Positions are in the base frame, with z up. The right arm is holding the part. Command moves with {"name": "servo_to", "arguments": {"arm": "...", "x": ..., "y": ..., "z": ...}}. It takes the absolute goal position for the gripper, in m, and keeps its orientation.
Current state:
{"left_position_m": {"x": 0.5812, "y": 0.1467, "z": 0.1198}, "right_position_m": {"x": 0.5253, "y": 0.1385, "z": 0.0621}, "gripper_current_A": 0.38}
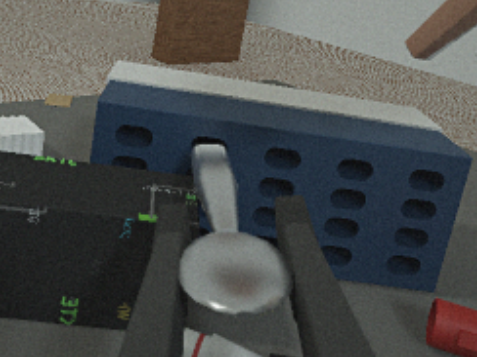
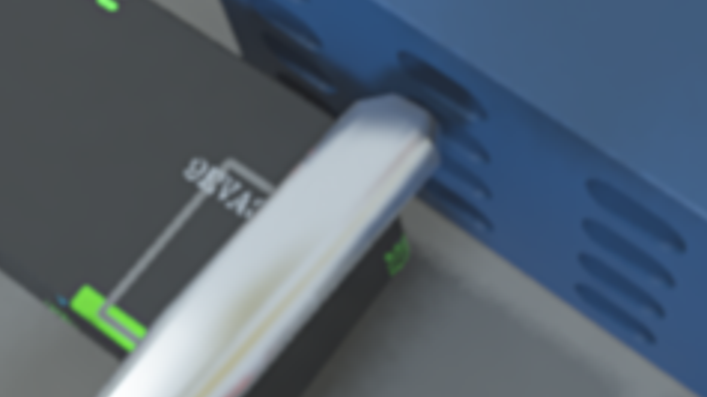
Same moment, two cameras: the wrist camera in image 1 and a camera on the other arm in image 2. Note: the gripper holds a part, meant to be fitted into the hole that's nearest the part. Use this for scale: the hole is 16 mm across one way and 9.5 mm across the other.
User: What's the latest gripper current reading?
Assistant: 0.38 A
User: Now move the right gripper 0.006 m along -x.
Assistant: {"name": "servo_to", "arguments": {"arm": "right", "x": 0.5193, "y": 0.1385, "z": 0.0621}}
